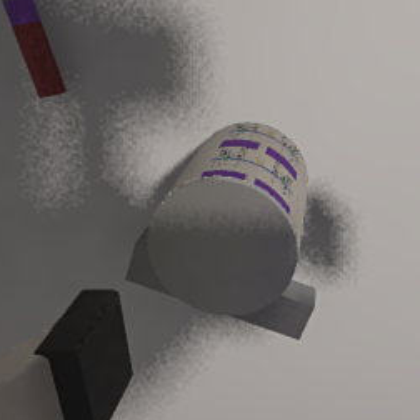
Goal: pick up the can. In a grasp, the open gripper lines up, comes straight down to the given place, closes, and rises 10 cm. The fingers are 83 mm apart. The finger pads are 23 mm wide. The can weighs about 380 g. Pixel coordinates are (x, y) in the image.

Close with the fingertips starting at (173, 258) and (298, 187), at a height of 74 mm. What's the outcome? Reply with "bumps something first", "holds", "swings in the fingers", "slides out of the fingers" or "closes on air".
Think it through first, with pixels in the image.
Way in: clear.
The fingers overlap it by 36 mm from their tips.
Width at the pads: 73 mm
Once gripped, the pads press on it head-on.
Weight: about 380 g
Center of mass: (239, 210), 1 mm horizontally from the middle of where it's gripped
The pads can hold that.
Answer: holds
